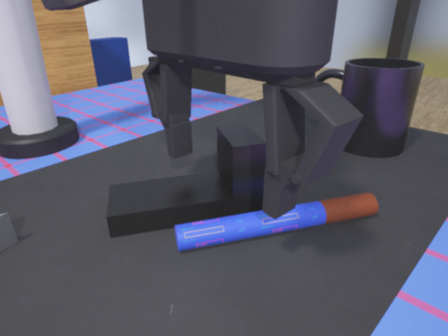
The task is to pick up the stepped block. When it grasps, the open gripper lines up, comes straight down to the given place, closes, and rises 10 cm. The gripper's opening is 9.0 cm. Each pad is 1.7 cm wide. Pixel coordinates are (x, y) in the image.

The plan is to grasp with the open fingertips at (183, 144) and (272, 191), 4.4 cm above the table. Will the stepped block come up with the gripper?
No
